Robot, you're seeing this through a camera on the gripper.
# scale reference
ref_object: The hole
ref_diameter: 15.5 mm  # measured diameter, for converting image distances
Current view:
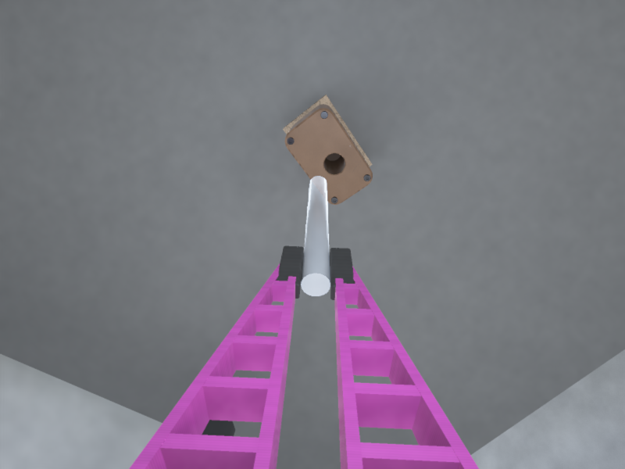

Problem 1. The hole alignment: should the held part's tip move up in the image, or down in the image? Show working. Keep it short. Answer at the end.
Tip at [318, 183], hole at [334, 164]
Gap along the axis ≈ 20.1 mm
Pushed straight in, it lands at [318, 175]
Its miss has a component of 11.9 px down in the image
Scale that way ≈ 1.36 px/mm
Offset = 11.9 / 1.36 = 8.8 mm
Answer: up
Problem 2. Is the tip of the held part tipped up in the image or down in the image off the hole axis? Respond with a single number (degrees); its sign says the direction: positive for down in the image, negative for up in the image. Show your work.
Tip at [318, 183]
50 mm back along its center line: [317, 217]
If it were straight, that would be at [317, 208]
The difference has a component of 8.9 px down in the image
At about 1.72 px/mm, that's 8.9 / 1.72 = 5.2 mm
Its tail end leans asin(5.2 / 50) = 6° that way, so its tip points up in the image
Answer: -6
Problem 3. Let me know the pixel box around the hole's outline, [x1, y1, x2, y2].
[323, 153, 345, 174]
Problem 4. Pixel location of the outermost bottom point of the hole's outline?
[334, 174]
